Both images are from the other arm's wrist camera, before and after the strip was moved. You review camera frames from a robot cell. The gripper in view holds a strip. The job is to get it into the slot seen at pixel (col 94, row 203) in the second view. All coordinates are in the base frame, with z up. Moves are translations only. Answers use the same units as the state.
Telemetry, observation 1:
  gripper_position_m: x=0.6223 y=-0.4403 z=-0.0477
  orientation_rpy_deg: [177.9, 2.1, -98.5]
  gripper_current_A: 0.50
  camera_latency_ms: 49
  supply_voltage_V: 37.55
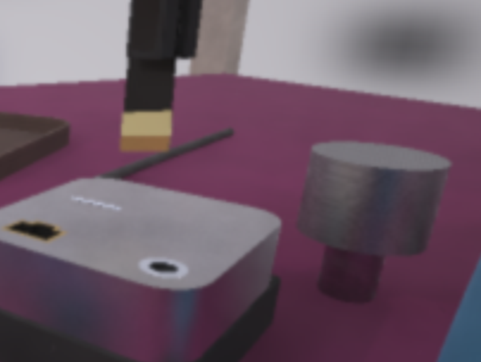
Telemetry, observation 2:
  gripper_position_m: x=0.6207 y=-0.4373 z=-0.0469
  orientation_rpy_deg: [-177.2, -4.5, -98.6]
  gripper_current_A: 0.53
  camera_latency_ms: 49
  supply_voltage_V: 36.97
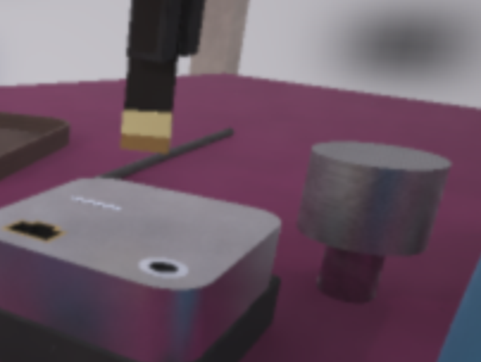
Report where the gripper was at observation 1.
x=0.6223 y=-0.4403 z=-0.0477
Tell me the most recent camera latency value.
49 ms
